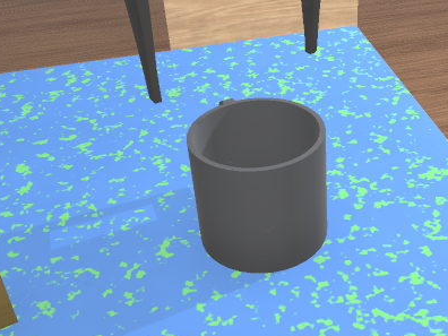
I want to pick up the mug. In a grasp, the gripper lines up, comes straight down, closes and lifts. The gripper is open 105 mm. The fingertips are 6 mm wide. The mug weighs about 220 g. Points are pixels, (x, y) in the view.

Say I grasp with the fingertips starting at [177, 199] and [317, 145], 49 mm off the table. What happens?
It's held firmly, and lifts cleanly.
